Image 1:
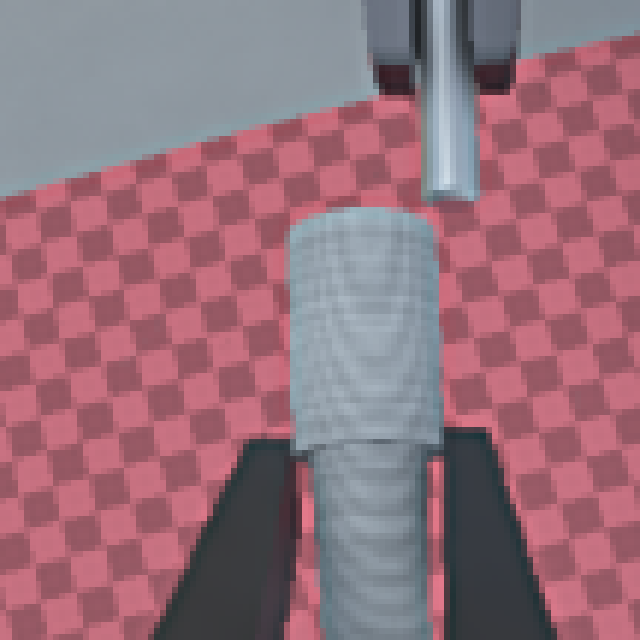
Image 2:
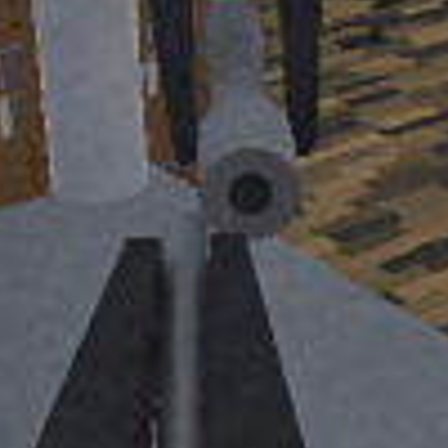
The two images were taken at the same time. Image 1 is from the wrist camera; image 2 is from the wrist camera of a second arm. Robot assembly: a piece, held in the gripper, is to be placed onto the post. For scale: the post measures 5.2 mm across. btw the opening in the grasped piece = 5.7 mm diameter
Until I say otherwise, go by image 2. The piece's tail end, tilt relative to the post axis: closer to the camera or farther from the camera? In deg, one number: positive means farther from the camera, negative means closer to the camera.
0
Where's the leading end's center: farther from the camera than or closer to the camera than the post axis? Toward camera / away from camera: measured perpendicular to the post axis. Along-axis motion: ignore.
closer
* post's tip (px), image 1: [452, 205]
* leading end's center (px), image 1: [361, 231]
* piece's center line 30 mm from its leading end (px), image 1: [374, 580]
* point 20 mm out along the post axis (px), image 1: [462, 429]
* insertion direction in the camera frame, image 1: [-0.05, -0.98, 0.20]
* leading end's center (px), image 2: [250, 194]
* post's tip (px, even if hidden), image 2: [187, 227]
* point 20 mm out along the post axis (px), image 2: [188, 168]
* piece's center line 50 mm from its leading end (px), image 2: [238, 74]
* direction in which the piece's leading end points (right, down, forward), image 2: [0.08, 0.42, -0.90]
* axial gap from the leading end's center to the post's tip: 2.8 mm
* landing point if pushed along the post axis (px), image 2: [251, 203]
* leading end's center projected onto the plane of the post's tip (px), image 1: [360, 200]
